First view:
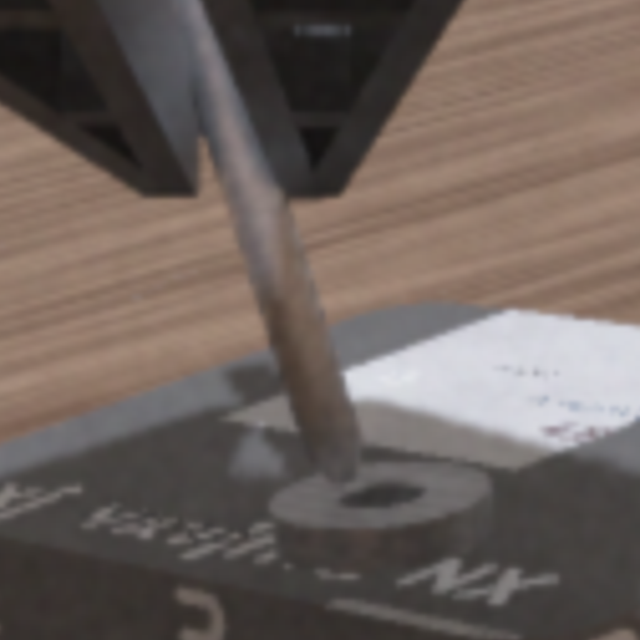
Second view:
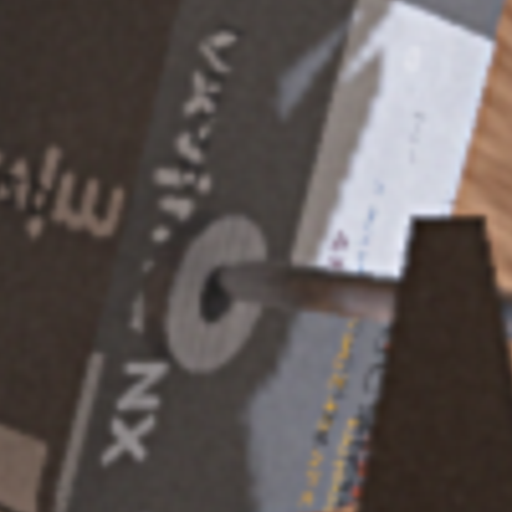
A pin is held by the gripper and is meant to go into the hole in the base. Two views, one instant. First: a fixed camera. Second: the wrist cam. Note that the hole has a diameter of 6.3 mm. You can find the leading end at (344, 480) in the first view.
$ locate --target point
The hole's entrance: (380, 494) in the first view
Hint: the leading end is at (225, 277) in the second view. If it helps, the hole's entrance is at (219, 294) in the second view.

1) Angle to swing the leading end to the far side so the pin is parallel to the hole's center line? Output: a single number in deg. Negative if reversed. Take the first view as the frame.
+2
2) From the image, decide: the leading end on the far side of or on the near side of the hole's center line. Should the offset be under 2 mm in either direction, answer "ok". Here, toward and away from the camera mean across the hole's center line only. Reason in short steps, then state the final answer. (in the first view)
The first view: leading end at (344, 480), hole at (380, 494)
The second view: leading end at (225, 277), hole at (219, 294)
Let g be the gap along the axis, d the offset away from the first view's camera, and s the offset to the right in the first view
s ≈ -2.5 mm
In the first view it looks 1.3 mm out along the axis: 0.96 g + 0.29 d = 1.3
In the second view it looks -1.8 mm across the axis (down is positive): -0.81 d + 0.58 s = -1.8
Solving: g = 1.2 mm, d = 0.4 mm
=> ok
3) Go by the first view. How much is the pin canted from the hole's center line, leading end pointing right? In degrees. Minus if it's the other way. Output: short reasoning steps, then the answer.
Leading end at (344, 480)
30 mm back along its center line: (224, 98)
If it were straight, that would be at (301, 84)
The difference has a component of 78.0 px left
At about 13.81 px/mm, that's 78.0 / 13.81 = 5.6 mm
Its back end leans asin(5.6 / 30) = 11° that way, so its leading end points right
=> +11
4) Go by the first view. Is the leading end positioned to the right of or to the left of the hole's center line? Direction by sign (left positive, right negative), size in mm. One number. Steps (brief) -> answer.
Leading end at (344, 480), hole at (380, 494)
Gap along the axis ≈ 1.3 mm
Pushed straight in, it lands at (346, 496)
Its miss has a component of 34.0 px left
Scale that way ≈ 13.37 px/mm
Offset = 34.0 / 13.37 = 2.5 mm
=> +2.5
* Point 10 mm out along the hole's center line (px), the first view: (366, 365)
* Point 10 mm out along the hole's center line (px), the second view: (298, 320)
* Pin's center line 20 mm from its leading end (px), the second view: (384, 298)
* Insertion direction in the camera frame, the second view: [-0.85, -0.24, 0.47]
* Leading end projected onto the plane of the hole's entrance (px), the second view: (215, 274)
